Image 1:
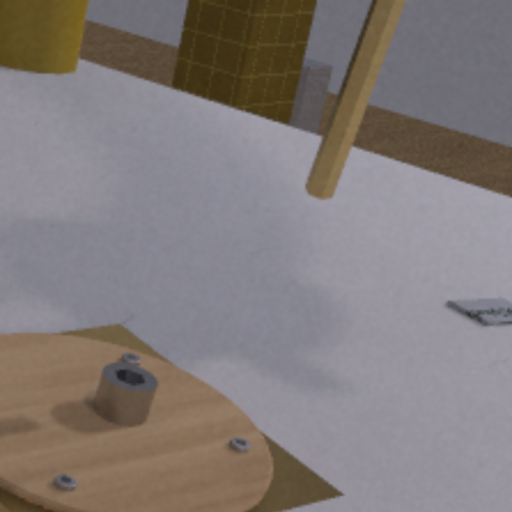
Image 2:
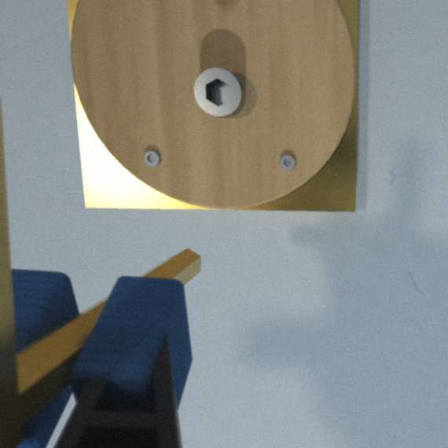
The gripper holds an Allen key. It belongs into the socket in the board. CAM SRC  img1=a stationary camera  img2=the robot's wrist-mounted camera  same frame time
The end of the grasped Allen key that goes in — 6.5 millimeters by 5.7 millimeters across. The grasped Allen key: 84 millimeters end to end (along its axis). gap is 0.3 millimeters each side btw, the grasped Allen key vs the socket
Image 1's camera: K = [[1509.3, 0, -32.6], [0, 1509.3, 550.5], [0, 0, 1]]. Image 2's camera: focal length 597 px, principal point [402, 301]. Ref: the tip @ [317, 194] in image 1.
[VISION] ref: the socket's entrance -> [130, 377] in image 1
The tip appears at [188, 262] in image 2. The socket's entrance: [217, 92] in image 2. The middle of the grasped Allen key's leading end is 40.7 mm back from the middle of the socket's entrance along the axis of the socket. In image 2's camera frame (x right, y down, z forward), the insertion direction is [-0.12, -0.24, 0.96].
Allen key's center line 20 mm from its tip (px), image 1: [350, 105]
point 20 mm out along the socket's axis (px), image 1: [155, 294]
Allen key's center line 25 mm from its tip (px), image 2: [155, 286]
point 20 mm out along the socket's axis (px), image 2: [203, 83]
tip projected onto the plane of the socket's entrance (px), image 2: [219, 237]
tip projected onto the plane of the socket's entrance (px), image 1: [259, 357]
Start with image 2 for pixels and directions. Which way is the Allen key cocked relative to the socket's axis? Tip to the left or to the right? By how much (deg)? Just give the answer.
right, 1 deg
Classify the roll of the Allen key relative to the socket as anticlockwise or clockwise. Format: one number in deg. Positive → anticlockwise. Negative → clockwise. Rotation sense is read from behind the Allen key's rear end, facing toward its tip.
-3
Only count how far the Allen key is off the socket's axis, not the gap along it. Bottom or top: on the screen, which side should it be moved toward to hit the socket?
top
